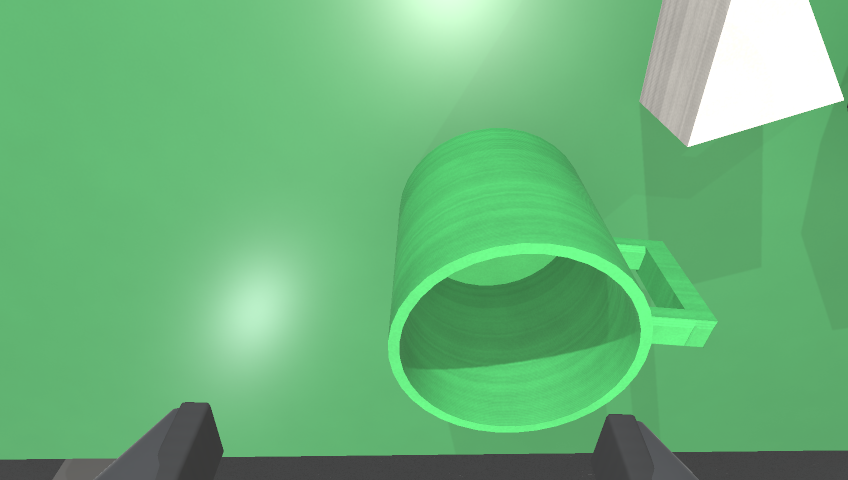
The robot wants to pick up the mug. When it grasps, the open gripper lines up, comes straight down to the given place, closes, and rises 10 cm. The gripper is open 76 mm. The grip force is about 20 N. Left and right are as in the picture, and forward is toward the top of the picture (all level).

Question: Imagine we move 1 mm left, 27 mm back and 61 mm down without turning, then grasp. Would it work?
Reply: Yes.

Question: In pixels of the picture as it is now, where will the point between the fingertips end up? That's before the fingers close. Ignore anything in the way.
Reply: [413, 324]

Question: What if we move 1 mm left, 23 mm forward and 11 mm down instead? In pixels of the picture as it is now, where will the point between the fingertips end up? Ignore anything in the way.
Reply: [401, 309]

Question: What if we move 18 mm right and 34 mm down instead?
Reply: [484, 318]
